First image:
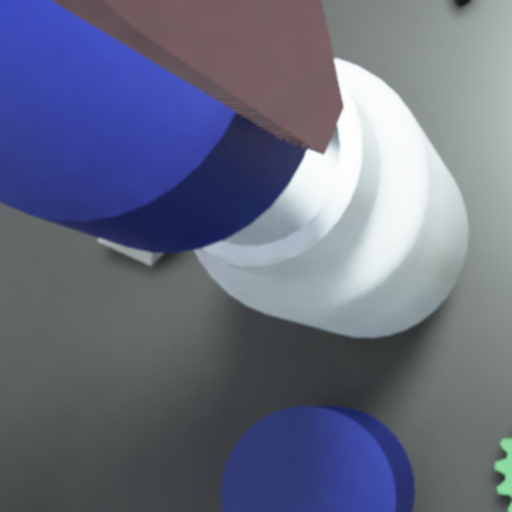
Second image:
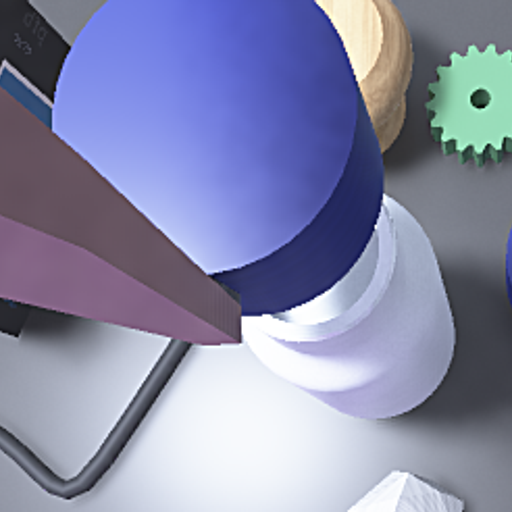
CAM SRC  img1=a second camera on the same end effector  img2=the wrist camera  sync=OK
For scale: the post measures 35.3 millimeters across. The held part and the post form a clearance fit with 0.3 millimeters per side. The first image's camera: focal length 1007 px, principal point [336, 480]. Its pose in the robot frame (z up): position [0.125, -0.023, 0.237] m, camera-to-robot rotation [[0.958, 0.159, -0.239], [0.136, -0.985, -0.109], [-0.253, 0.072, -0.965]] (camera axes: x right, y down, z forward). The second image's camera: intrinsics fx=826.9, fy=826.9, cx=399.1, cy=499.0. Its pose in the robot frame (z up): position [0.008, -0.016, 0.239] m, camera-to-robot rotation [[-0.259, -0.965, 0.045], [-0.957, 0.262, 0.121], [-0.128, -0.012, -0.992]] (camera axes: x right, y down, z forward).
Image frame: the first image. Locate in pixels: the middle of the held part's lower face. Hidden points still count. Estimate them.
[169, 92]

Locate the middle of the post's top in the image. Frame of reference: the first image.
[252, 153]

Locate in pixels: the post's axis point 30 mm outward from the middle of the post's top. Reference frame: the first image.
[174, 96]

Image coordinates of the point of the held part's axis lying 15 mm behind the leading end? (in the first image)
[115, 52]

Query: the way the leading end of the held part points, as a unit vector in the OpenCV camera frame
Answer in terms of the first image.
[0.25, -0.07, 0.97]

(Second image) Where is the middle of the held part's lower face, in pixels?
[255, 187]

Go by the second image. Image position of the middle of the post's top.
[305, 250]

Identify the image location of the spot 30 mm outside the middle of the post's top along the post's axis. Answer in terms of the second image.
[259, 191]

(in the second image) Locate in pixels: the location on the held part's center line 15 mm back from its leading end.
[223, 144]

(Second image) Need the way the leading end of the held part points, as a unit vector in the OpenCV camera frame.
[0.13, 0.01, 0.99]

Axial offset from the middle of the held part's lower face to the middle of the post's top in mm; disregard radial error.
32 mm

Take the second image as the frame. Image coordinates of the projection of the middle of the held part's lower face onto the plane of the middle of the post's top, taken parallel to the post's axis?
[304, 250]

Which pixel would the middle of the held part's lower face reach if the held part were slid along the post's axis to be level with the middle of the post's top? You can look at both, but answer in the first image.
[252, 152]

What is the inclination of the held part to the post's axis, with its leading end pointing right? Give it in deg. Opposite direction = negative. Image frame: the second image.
0
